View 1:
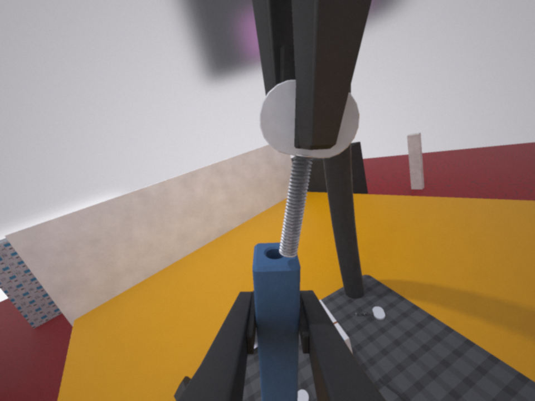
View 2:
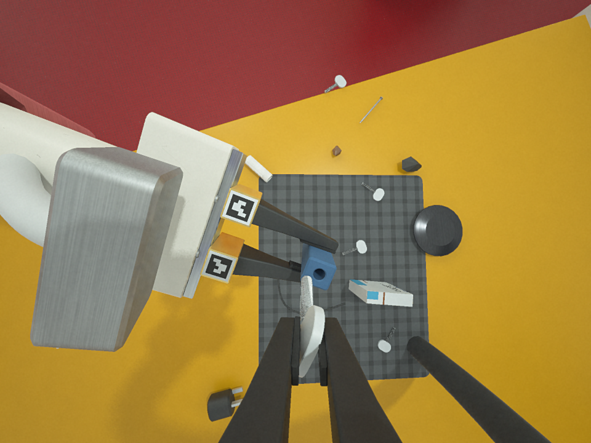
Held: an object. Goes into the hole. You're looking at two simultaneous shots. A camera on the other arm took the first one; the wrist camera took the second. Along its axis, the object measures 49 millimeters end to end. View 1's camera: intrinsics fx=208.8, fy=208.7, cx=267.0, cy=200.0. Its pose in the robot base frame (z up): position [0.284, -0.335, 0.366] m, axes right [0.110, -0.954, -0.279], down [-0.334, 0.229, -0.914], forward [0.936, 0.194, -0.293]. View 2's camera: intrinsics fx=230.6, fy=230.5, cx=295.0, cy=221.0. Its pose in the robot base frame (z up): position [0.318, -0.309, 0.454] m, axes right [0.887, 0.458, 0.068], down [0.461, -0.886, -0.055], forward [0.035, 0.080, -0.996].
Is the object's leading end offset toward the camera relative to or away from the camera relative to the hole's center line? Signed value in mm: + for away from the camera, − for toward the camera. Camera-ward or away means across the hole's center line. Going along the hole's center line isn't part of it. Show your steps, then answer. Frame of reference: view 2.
View 2: tip at x=306, y=280, hole at x=319, y=274
View 1: tip at x=288, y=252, hole at x=275, y=252
Let g be the gap along the axis, d the offset away from view 2's camera, and s the offset to the right in view 2
s ≈ -7.1 mm
In view 2 it looks 2.0 mm out along the axis: 0.39 g + 0.92 d + 0.06 s = 2.0
In view 1 it looks -0.2 mm out along the axis: 0.83 g + 0.25 d + 0.49 s = -0.2
Solving: g = 3.6 mm, d = 1.1 mm
Answer: 1.1
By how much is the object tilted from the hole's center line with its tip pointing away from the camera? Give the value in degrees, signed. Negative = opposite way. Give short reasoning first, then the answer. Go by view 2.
If it were straight, the object would be seen about 24° from end-on
It's seen about 33° from end-on
Its rear end leans 33 - 24 = 9° away from the camera, so its tip points toward the camera
Answer: -9
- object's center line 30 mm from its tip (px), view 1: x=302, y=159
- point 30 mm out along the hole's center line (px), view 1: x=272, y=168
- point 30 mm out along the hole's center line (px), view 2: x=323, y=302
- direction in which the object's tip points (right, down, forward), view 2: [0.05, -0.32, 0.95]
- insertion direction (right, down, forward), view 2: [0.05, -0.17, 0.99]
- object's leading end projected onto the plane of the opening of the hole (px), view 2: x=306, y=277
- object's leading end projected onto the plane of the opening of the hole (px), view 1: x=288, y=262
